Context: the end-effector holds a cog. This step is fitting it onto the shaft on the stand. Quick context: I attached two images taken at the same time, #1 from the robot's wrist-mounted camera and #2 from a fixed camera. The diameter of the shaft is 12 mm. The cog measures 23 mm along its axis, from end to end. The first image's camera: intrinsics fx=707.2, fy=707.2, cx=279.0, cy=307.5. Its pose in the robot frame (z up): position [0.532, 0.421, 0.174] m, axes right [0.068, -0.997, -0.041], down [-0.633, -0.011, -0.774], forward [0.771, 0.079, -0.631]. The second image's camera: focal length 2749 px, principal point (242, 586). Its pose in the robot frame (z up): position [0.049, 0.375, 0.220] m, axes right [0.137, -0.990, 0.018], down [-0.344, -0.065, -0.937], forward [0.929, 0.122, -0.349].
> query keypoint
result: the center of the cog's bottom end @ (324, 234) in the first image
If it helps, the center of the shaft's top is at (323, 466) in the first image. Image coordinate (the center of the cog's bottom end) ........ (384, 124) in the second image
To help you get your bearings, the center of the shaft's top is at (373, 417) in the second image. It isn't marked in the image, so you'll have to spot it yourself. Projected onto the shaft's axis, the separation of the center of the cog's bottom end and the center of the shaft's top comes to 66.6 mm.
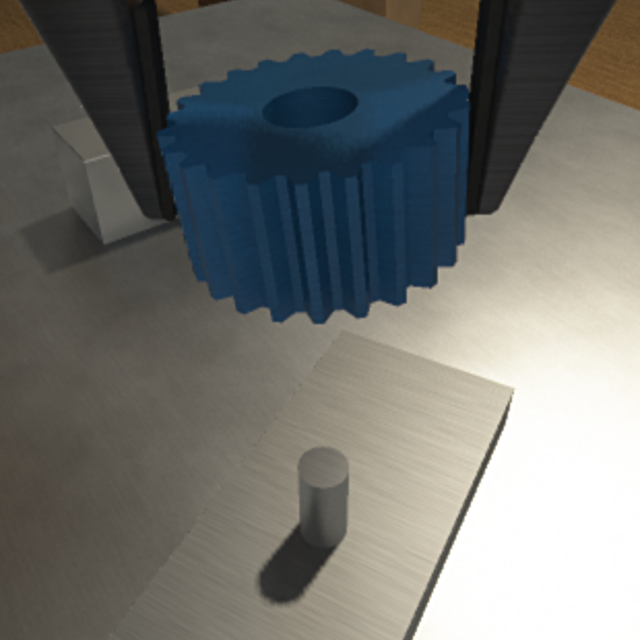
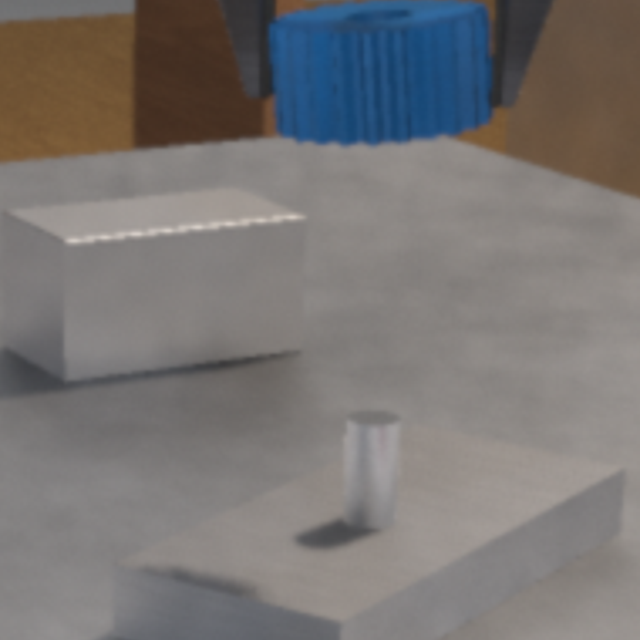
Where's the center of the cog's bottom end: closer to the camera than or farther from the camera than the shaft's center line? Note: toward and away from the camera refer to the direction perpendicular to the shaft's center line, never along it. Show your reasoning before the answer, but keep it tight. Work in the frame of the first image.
The first image: bottom at (324, 234), shaft at (323, 466)
The second image: bottom at (384, 124), shaft at (373, 417)
Let g be the gap along the axis, d the offset away from the first image's camera, and s the offset to the right in the first image
s ≈ 0.3 mm
In the first image it looks 38.5 mm out along the axis: 0.62 g + 0.79 d = 38.5
In the second image it looks 62.7 mm out along the axis: 0.96 g + 0.29 d - 0.02 s = 62.7
Solving: g = 66.3 mm, d = -3.3 mm
=> Closer
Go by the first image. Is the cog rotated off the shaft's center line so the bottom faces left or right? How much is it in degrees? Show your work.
Bottom at (324, 234)
20 mm back along its center line: (312, 125)
If it were straight, that would be at (324, 124)
The difference has a component of 12.2 px left
At about 6.58 px/mm, that's 12.2 / 6.58 = 1.9 mm
Its tail end leans asin(1.9 / 20) = 5° that way, so its bottom points right
=> 5° right
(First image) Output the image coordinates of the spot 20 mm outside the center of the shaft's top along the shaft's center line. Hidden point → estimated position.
(323, 407)
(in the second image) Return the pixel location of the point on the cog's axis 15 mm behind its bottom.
(380, 53)
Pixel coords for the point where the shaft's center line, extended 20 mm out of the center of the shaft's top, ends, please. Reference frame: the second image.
(376, 331)
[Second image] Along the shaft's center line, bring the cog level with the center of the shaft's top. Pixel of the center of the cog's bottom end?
(373, 422)
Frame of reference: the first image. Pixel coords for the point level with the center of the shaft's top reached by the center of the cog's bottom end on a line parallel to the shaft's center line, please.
(324, 478)
